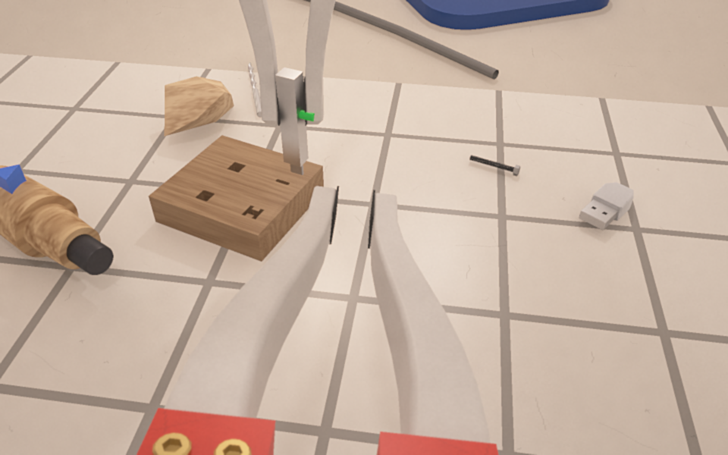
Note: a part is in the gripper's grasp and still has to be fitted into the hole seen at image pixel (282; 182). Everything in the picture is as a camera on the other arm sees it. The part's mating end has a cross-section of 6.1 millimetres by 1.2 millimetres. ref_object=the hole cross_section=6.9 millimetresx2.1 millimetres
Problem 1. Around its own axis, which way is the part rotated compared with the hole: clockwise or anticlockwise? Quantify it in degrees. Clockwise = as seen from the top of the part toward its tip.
Can't tell exactly from this view: somewhere between 20° clockwise and 9° anticlockwise. A closer look or another angle would help.
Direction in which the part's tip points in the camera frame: [0.00, 0.75, 0.66]
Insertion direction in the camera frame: [0.00, 0.75, 0.66]
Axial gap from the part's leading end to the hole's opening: 9.1 mm

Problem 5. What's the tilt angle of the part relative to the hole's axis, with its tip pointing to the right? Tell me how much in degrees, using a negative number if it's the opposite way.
0

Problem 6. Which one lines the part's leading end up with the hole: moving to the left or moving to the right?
Left

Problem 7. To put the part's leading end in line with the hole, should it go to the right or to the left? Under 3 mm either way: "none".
Left

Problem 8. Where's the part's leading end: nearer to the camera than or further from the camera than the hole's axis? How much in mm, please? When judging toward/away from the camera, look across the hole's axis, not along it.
Nearer, 6.5 mm

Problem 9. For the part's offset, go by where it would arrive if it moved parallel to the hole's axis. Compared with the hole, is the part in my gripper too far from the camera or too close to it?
It's too close to the camera.
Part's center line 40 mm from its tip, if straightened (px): x=290, y=88
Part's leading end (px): x=297, y=172
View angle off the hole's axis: 53°

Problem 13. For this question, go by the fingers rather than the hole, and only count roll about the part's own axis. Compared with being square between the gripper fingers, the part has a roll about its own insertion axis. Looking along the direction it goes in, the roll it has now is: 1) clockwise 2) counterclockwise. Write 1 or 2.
1
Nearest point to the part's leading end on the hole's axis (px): x=280, y=165
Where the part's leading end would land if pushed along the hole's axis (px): x=298, y=189
